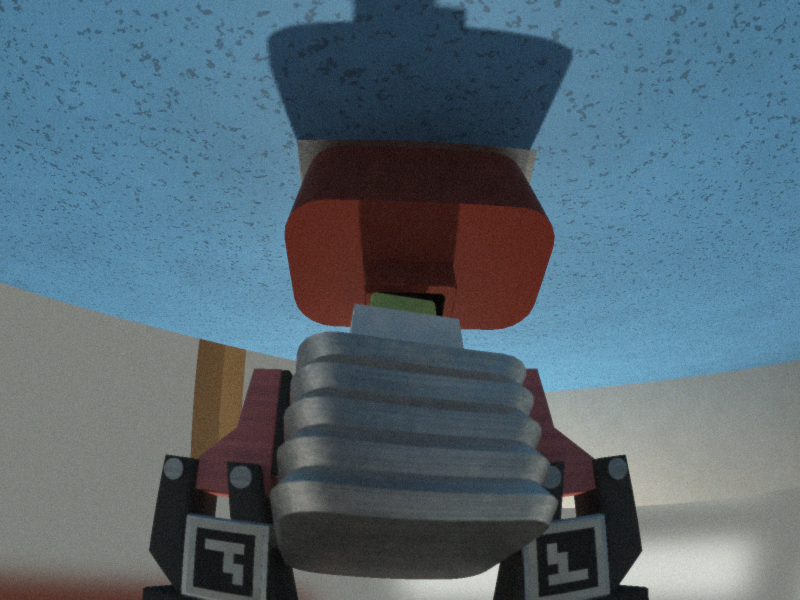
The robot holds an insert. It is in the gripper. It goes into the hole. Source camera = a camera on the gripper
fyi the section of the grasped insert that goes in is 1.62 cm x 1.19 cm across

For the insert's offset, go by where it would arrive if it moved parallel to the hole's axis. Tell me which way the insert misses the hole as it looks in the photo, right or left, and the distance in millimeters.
Left, 2.6 millimeters
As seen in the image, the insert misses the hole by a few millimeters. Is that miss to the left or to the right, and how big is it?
To the left, 2.6 mm
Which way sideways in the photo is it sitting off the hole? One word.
left
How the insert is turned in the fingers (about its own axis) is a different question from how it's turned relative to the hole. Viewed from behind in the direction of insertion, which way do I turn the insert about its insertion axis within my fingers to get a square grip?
Anticlockwise
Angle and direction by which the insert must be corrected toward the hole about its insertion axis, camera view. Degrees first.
9° counterclockwise
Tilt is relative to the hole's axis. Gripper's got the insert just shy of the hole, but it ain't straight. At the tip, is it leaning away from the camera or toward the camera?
Away
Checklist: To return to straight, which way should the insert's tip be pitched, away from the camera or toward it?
The tip should be pitched 2° toward the camera.
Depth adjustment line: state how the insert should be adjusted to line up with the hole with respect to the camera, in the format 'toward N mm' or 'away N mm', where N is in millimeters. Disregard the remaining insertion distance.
away 2.1 mm
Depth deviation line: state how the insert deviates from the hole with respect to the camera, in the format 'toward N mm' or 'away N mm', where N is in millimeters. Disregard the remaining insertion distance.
toward 2.1 mm
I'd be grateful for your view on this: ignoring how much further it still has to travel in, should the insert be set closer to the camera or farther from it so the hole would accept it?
farther
